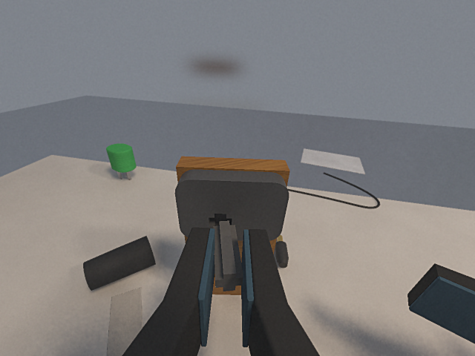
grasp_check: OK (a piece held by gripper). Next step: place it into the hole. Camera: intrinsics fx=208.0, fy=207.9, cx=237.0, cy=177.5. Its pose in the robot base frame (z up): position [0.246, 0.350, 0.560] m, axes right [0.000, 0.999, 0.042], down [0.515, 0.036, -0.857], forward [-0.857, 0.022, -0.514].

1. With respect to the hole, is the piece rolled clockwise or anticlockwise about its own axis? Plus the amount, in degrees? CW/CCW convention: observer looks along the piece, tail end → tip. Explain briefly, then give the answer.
Across its tip, its midline runs from (213, 229) to (234, 228)
Matched to the hole, that would run from (213, 229) to (234, 228)
So it's rolled about 0°
Answer: 0 deg

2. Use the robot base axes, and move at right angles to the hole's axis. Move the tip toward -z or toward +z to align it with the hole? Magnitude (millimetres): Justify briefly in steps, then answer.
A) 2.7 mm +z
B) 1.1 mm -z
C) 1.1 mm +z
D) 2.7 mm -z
Move to the right ≈ -2.2 mm, along [0.00, 1.00, -0.06]
Move further from the camera ≈ 2.8 mm, along [0.00, -0.06, -1.00]
z: -2.2 × -0.06 + 2.8 × -1.0 = -2.7 mm
Answer: D

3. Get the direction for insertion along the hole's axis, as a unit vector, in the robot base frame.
[-1.00, 0.00, 0.00]

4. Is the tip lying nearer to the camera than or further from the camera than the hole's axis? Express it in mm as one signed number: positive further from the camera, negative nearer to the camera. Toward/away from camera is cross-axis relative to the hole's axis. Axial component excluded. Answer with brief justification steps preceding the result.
Tip at (224, 229), hole at (220, 222)
Gap along the axis ≈ 7.3 mm
Pushed straight in, it lands at (224, 218)
Its miss has a component of 4.2 px nearer to the camera
Scale that way ≈ 1.46 px/mm
Offset = 4.2 / 1.46 = 2.9 mm
Answer: -2.9

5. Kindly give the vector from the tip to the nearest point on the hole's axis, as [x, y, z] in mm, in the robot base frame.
[0.0, -2.4, -2.7]

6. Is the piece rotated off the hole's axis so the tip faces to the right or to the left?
Left

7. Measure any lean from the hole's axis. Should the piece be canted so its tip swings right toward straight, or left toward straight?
Right

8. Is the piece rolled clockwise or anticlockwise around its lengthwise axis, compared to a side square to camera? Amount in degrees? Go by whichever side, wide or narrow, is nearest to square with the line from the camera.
Clockwise, 5 deg

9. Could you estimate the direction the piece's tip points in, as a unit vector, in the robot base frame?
[-0.99, -0.13, 0.00]
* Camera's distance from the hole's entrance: 11.0 cm
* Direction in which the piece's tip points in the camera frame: [-0.13, -0.51, 0.85]
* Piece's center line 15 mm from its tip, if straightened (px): (222, 255)
